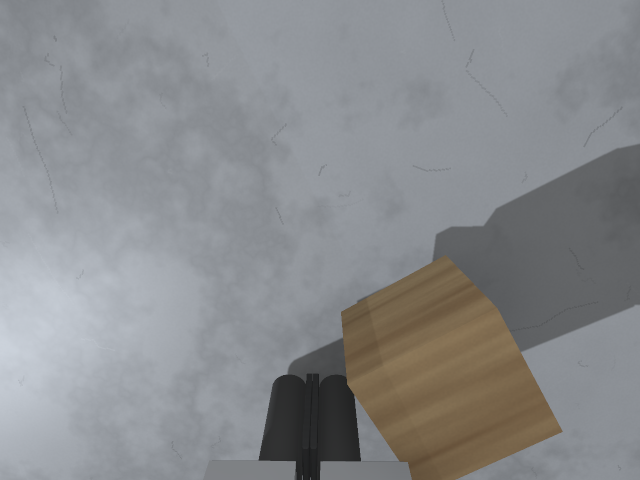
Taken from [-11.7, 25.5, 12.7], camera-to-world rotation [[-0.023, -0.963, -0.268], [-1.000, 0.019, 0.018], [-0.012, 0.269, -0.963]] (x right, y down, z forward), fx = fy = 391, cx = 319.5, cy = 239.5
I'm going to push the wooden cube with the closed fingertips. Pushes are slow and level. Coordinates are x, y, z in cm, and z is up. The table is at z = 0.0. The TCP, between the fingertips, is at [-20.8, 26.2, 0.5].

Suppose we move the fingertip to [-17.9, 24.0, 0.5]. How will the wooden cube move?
It slides, and turns clockwise by about 25° (seen from above).
